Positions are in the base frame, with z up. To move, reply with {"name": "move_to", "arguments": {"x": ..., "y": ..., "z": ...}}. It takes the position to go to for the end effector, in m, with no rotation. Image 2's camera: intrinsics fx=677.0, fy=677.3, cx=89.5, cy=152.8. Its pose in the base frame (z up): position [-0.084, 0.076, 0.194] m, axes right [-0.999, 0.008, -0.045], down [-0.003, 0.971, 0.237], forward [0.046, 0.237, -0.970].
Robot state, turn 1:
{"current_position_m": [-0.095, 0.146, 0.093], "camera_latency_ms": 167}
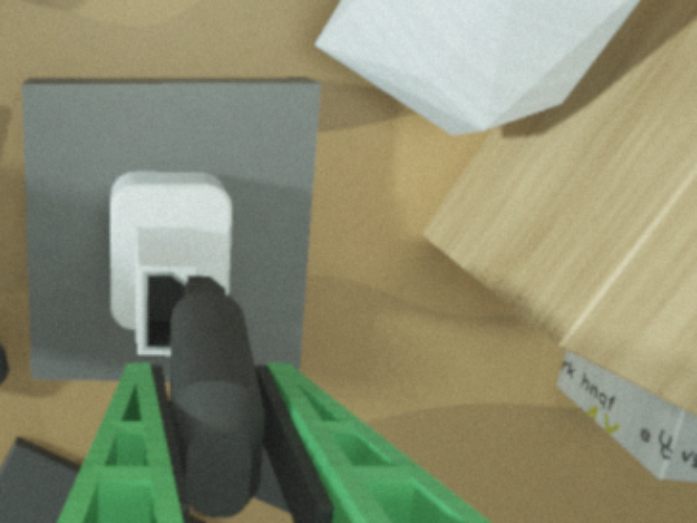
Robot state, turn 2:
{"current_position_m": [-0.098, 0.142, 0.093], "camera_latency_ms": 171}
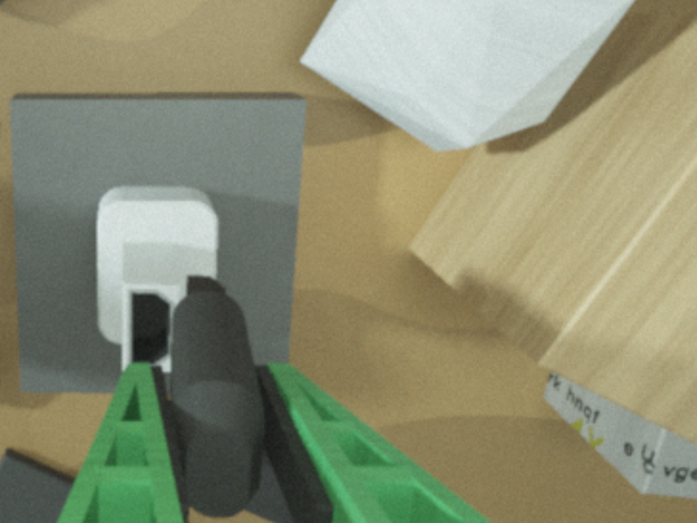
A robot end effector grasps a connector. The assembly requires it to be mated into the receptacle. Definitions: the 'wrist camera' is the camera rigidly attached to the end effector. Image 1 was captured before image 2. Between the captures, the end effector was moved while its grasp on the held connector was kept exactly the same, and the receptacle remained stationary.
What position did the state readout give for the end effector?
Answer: [-0.098, 0.142, 0.093]
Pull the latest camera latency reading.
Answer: 171 ms
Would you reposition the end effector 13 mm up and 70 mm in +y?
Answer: {"name": "move_to", "arguments": {"x": -0.098, "y": 0.212, "z": 0.106}}
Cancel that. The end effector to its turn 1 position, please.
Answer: {"name": "move_to", "arguments": {"x": -0.095, "y": 0.146, "z": 0.093}}
